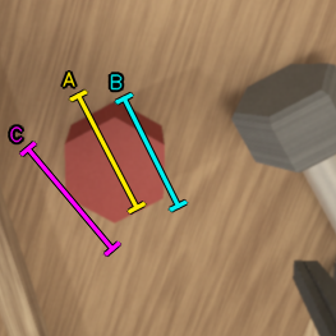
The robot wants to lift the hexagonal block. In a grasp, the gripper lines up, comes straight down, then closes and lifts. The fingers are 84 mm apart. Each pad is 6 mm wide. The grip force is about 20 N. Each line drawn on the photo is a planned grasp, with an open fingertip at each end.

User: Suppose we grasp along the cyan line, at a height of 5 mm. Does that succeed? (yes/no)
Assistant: no
